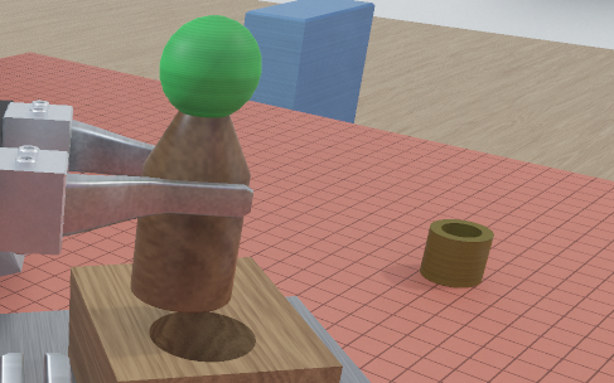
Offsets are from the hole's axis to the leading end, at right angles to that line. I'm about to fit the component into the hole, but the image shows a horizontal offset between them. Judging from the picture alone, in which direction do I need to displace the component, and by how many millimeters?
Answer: Right, 6.4 mm.
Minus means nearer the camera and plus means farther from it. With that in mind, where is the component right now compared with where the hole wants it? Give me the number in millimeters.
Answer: +3.7 mm
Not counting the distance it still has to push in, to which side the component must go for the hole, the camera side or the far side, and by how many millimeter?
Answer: To the camera side, 3.7 mm.
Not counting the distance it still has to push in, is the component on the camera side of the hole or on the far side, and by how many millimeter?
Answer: On the far side, 3.7 mm.
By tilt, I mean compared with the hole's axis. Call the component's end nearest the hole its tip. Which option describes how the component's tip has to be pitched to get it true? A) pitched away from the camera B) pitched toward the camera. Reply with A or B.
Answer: A
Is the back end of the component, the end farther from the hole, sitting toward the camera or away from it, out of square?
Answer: Away from it
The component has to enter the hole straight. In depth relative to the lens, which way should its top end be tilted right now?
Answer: Toward the lens
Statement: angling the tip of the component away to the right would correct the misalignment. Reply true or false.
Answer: true
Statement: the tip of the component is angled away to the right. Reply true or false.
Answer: false
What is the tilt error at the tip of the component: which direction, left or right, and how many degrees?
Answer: Left, 2°
